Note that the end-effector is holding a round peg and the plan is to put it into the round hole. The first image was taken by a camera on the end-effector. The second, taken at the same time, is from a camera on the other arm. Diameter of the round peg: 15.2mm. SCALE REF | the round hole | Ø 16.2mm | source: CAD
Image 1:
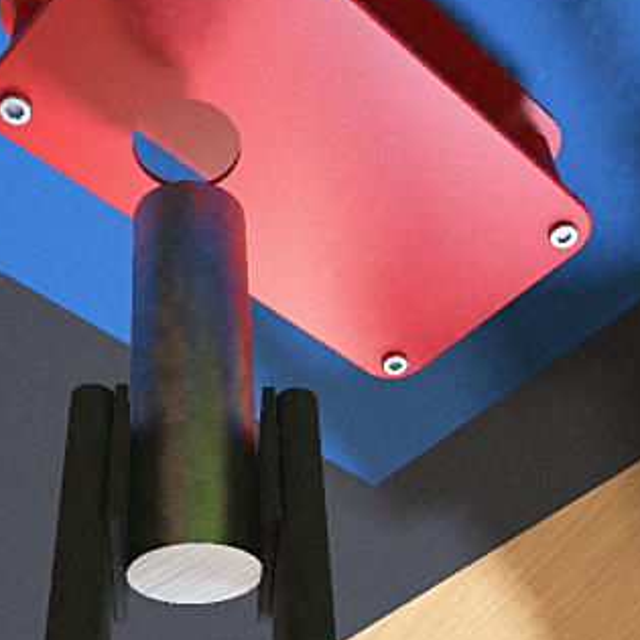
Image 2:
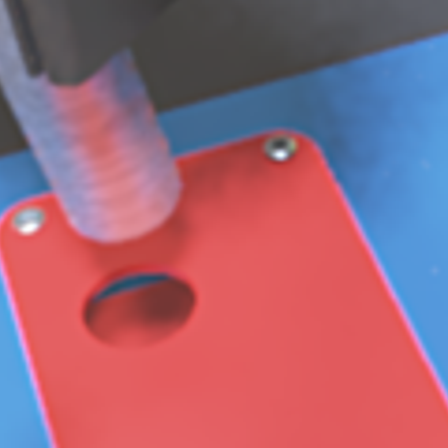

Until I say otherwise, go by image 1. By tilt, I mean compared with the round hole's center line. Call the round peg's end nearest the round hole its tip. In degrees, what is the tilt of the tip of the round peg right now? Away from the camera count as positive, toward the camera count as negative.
-9°
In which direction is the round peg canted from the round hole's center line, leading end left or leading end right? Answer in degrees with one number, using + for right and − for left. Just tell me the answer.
-1
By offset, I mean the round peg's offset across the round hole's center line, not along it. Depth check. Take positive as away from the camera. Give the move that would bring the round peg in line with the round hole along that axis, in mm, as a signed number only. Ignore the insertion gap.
+1.7
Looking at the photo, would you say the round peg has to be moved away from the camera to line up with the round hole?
Yes
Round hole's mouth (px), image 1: [186, 146]
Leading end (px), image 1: [189, 220]
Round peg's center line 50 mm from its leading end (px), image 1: [195, 544]
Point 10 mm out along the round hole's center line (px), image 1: [186, 186]
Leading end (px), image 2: [122, 193]
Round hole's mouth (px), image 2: [139, 305]
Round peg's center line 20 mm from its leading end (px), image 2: [77, 93]
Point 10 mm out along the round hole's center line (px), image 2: [126, 255]
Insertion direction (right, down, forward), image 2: [0.01, 0.70, 0.71]
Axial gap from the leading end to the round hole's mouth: 20.2 mm
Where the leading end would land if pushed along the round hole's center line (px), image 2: [149, 298]
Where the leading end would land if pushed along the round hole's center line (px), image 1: [189, 136]
